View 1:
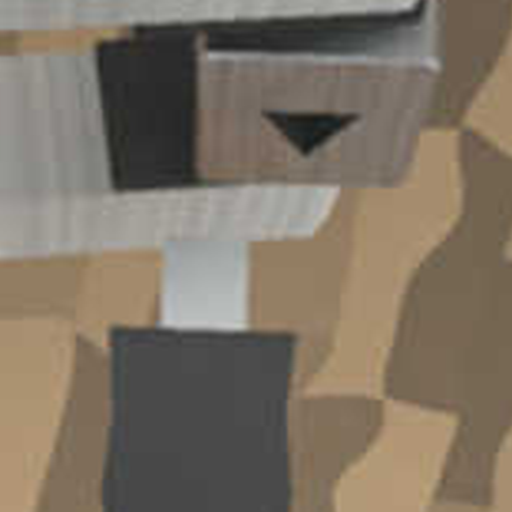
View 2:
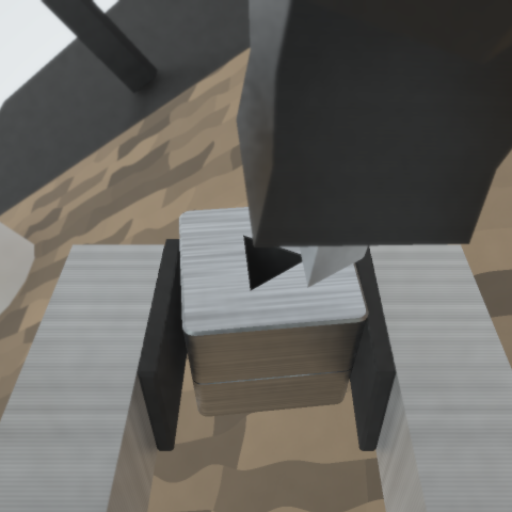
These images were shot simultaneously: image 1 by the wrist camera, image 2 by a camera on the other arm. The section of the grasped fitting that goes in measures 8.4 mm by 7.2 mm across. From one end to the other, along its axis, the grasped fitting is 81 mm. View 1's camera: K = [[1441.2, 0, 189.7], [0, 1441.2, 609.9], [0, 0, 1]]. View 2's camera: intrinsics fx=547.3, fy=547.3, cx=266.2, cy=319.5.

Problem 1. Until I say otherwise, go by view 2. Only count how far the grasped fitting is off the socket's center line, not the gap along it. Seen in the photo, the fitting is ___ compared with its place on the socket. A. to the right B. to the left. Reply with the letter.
A
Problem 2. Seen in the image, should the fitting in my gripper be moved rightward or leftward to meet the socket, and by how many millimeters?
Leftward, 7 mm
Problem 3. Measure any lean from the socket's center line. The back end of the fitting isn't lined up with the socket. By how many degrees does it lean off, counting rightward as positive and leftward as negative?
+5°
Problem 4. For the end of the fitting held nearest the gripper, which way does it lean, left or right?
right
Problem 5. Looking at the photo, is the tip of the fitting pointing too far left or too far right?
It's pointing too far left.
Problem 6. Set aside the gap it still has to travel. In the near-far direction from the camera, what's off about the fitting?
It's too near the camera.
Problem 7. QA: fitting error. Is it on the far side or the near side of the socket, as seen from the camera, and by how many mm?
Near side, 9 mm
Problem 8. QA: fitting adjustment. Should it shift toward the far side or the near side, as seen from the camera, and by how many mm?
Far side, 9 mm
